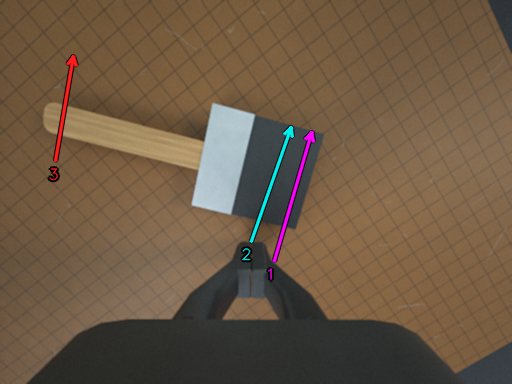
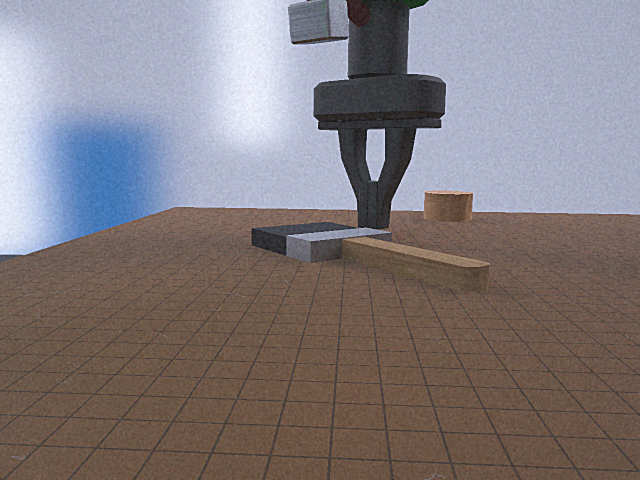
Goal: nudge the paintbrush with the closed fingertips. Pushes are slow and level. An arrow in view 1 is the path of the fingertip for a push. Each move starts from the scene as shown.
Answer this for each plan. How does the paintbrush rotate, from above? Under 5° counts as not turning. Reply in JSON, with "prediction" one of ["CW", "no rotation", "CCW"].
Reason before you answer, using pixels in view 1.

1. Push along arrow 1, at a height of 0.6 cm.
Center of mass: (216, 159)
Path: (274, 260) to (311, 132)
Looking along the push, its line passes 5.7 cm right of the center of mass.
Pushing on the right turns it counterclockwise.
Answer: {"prediction": "CCW"}

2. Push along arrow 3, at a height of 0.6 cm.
Center of mass: (216, 159)
Path: (55, 160) to (73, 56)
Looking along the push, its line passes 9.9 cm left of the center of mass.
Pushing on the left turns it clockwise.
Answer: {"prediction": "CW"}
